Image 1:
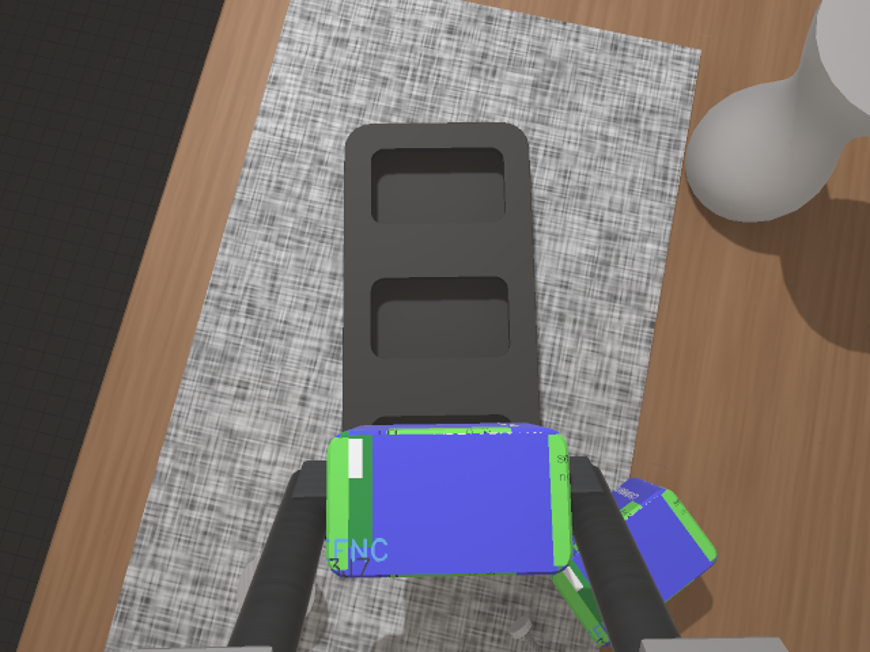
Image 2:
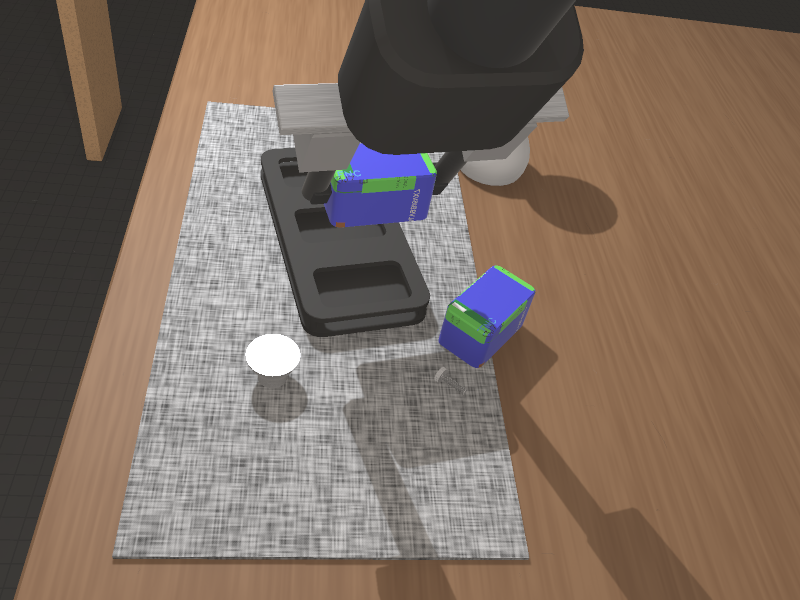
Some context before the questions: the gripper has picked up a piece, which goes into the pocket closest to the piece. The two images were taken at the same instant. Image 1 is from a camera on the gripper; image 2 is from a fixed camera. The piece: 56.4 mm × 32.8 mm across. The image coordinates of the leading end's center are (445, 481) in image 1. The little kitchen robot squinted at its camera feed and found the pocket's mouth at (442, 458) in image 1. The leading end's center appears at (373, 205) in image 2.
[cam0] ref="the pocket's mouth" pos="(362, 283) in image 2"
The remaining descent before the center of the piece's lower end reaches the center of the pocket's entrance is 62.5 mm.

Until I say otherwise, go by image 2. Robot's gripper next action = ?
It's lined up and straight, so push it straight in.
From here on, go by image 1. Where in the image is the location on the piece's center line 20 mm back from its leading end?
(447, 493)
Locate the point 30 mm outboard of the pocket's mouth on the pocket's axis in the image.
(443, 467)
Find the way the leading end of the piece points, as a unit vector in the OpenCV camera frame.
[-0.01, 0.14, 0.99]
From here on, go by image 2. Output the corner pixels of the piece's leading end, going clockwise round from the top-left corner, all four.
(320, 192), (411, 185), (427, 219), (333, 228)
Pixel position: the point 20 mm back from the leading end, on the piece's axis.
(378, 177)
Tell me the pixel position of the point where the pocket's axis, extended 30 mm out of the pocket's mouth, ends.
(367, 248)
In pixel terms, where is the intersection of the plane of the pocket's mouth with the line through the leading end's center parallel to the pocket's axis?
(362, 283)
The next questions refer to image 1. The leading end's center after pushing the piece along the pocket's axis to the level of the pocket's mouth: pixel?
(441, 457)
